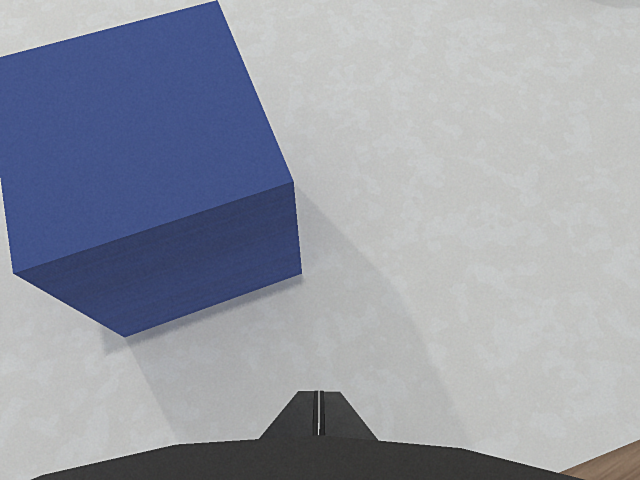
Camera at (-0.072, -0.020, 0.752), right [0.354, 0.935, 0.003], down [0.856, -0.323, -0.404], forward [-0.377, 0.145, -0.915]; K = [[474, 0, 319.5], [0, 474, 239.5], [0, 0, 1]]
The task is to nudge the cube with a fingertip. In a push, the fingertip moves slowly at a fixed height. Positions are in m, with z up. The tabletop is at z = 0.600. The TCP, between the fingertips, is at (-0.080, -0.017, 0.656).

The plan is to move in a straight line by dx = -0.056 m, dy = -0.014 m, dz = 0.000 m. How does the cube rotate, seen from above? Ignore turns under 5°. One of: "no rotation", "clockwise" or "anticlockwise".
no rotation

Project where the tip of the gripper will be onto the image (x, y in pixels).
(177, 188)

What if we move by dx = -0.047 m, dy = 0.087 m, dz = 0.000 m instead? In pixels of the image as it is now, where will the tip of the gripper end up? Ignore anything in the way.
(570, 96)

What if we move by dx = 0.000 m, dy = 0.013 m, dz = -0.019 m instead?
(369, 389)

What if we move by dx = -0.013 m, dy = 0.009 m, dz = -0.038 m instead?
(331, 357)

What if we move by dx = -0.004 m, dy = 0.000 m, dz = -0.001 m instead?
(312, 383)

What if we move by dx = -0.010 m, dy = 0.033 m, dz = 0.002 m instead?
(450, 293)

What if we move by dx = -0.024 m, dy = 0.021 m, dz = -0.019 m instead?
(361, 285)

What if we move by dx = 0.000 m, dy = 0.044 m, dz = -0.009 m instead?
(502, 332)
